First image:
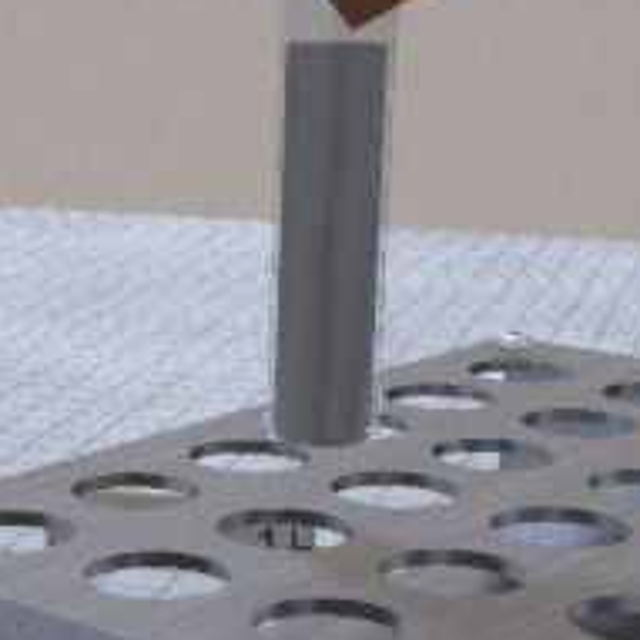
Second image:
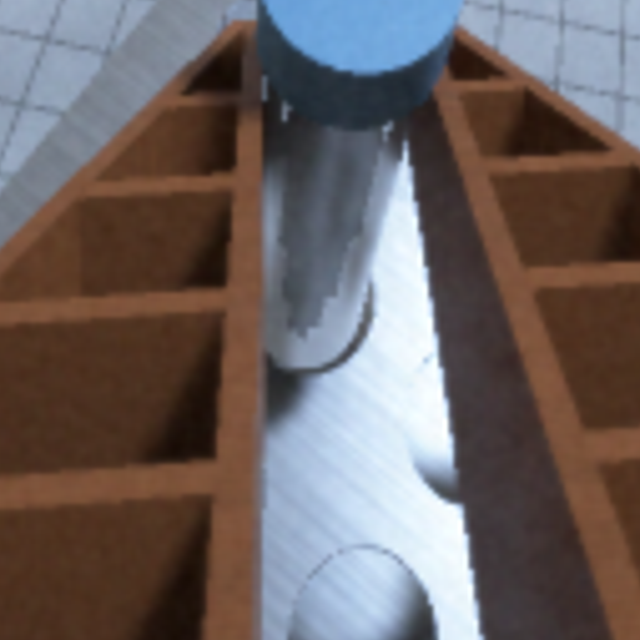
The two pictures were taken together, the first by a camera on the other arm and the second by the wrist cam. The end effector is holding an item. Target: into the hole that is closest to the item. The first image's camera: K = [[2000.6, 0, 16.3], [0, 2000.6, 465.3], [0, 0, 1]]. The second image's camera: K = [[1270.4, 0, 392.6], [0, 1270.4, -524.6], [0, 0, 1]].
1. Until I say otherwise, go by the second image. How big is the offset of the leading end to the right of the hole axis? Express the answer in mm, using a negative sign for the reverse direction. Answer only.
-0.7
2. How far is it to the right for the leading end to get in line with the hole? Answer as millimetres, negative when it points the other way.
0.7
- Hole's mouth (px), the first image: (284, 528)
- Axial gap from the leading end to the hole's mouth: 13.3 mm
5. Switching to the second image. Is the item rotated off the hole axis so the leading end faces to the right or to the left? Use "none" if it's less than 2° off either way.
none
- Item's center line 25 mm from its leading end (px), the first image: (328, 244)
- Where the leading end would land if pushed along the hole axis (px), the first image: (317, 532)
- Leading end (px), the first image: (321, 435)
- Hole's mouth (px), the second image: (311, 298)
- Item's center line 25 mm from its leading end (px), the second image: (316, 238)
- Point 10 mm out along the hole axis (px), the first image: (286, 456)
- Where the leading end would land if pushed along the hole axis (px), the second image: (302, 335)
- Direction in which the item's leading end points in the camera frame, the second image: [-0.10, 0.75, 0.66]
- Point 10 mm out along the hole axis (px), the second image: (313, 275)
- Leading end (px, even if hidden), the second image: (305, 304)
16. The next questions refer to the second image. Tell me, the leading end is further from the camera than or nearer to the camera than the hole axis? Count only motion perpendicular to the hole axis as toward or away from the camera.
Nearer
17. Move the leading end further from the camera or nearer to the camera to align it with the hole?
Further
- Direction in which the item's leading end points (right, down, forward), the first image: [0.00, 0.97, 0.25]
